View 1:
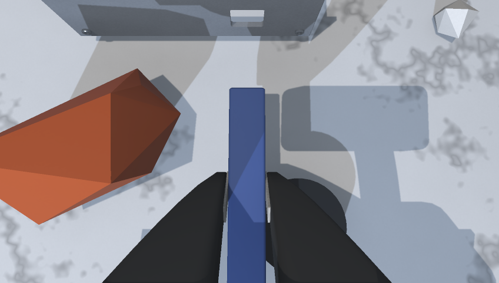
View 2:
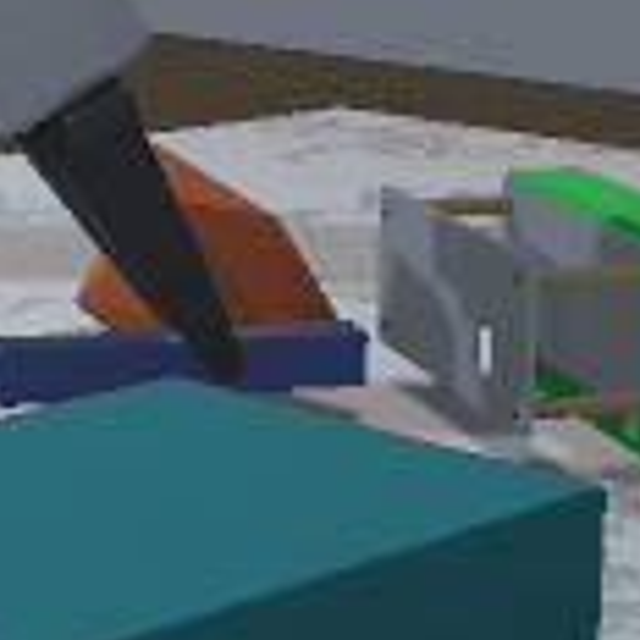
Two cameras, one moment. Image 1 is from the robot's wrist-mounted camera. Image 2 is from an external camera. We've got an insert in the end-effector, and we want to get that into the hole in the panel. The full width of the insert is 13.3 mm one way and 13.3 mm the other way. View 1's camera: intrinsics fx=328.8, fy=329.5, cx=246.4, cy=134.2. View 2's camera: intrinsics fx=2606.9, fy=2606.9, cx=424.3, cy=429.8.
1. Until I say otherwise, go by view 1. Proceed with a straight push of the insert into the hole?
Yes. It's lined up and straight, so guide it straight in.
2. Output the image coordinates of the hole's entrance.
(247, 18)
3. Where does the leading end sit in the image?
(247, 92)
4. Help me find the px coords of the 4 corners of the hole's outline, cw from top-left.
(229, 9), (265, 9), (263, 26), (231, 26)
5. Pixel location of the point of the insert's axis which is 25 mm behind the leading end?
(246, 156)
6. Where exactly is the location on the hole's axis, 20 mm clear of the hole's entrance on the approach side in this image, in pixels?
(247, 66)
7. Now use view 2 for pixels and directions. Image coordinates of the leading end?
(359, 352)
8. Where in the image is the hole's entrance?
(480, 345)
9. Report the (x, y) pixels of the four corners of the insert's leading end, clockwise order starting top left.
(351, 321), (368, 332), (367, 383), (350, 371)
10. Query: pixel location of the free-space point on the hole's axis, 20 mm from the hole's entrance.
(401, 349)
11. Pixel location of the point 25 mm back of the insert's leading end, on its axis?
(256, 358)
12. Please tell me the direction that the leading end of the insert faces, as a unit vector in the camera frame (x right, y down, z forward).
[0.94, -0.06, 0.34]
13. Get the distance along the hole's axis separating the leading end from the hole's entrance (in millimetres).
30.4
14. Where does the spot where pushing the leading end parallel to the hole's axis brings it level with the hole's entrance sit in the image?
(480, 345)
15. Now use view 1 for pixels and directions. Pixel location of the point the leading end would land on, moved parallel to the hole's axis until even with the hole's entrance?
(247, 19)
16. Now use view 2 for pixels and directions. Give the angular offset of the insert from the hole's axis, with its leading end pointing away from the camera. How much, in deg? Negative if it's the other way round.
-0.2
